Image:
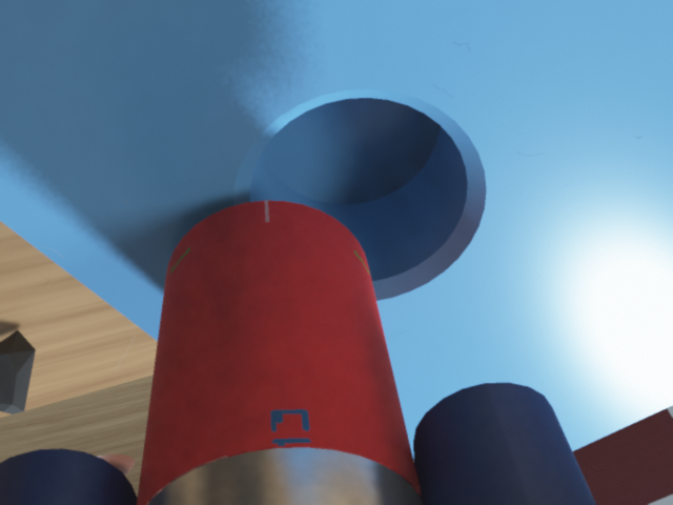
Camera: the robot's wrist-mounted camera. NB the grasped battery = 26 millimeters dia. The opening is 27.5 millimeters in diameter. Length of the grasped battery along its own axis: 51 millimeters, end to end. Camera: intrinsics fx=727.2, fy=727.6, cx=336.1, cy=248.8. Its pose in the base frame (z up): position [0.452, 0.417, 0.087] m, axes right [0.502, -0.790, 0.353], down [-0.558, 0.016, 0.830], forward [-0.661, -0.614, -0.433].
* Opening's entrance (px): x=360, y=207
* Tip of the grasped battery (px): x=269, y=283
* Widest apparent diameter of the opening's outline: 222 px
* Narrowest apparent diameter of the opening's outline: 184 px
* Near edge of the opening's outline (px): x=360, y=105
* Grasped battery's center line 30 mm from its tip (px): x=279, y=480
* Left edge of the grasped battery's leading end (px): x=167, y=292
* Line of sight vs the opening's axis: 34 deg
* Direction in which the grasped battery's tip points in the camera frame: [-0.11, -0.59, 0.80]
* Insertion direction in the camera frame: [-0.05, -0.60, 0.80]
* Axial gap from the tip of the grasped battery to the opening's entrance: 2 mm
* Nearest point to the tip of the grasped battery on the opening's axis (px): x=361, y=217
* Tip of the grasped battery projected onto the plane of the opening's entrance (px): x=269, y=272
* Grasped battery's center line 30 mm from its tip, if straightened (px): x=262, y=482

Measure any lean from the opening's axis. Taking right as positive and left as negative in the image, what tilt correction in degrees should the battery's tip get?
3°

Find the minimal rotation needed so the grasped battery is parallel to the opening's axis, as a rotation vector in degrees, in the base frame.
[-2, -1, 1]

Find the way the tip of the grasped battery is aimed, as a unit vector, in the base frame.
[-0.25, -0.41, -0.87]

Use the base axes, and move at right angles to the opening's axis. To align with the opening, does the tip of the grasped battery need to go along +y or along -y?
-y

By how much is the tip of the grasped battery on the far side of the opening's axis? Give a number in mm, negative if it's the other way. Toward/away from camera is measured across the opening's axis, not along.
10
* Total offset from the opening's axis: 15 mm
